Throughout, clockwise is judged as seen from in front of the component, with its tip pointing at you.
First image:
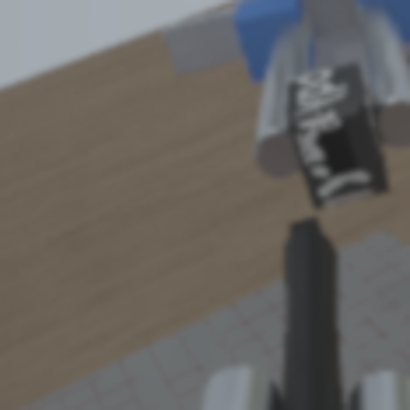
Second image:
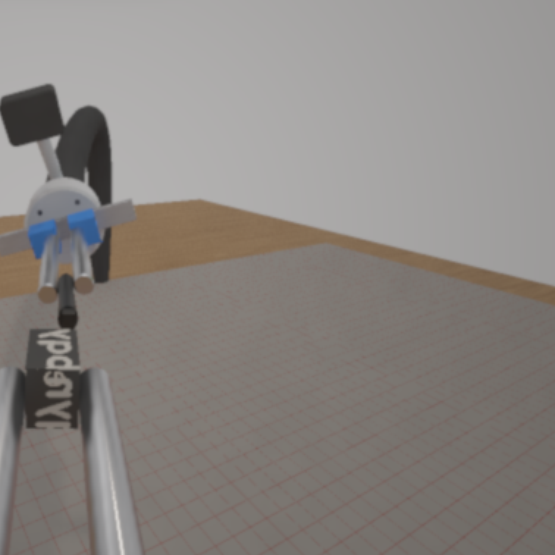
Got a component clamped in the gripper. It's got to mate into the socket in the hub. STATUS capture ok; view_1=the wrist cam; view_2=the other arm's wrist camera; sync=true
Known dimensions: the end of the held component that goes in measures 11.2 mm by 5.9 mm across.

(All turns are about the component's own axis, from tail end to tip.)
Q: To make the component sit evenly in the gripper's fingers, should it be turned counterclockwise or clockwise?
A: counterclockwise

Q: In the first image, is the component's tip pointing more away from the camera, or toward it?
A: away
